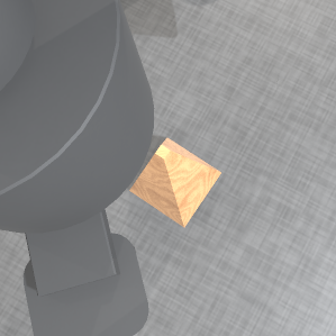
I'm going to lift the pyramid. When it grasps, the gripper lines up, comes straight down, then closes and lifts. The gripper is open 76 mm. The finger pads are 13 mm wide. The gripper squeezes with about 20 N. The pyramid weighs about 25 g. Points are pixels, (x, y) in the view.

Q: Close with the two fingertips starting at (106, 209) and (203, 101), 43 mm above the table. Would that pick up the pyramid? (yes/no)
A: yes
